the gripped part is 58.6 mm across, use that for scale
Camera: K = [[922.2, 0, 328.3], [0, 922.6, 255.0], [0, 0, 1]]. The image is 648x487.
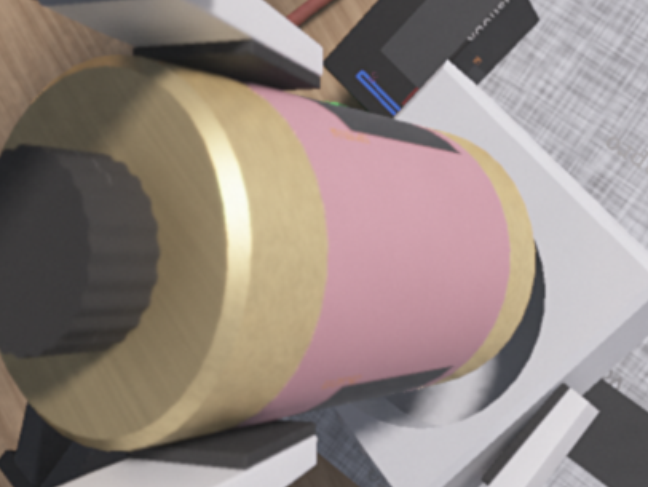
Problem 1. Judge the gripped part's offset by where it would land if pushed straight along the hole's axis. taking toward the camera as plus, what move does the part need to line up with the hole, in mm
-3.7 mm
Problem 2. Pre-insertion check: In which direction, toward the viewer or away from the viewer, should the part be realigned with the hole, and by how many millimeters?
Away from the viewer, 3.7 mm
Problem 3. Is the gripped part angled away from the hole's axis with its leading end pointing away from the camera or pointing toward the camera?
Toward
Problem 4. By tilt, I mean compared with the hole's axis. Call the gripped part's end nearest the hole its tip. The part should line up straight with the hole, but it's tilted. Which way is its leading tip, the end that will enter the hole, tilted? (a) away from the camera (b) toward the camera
b
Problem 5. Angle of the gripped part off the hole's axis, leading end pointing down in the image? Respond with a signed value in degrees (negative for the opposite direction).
-9.2
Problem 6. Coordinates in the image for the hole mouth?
(417, 296)
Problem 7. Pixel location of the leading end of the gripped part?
(419, 257)
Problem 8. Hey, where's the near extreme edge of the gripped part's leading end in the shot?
(525, 290)
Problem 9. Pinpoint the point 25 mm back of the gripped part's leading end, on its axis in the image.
(359, 256)
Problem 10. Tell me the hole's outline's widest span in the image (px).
260
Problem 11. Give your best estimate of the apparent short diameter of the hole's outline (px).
237
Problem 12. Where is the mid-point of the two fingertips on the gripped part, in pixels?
(265, 254)
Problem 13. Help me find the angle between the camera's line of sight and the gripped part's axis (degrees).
30.1
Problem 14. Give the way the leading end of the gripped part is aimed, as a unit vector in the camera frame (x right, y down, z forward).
[0.58, 0.01, 0.81]
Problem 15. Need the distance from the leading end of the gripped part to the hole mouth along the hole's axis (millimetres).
13.5
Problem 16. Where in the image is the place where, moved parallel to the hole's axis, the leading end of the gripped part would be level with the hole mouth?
(442, 265)
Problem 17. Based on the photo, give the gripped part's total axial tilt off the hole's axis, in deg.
9.9
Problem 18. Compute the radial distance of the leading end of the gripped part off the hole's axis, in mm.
9.8
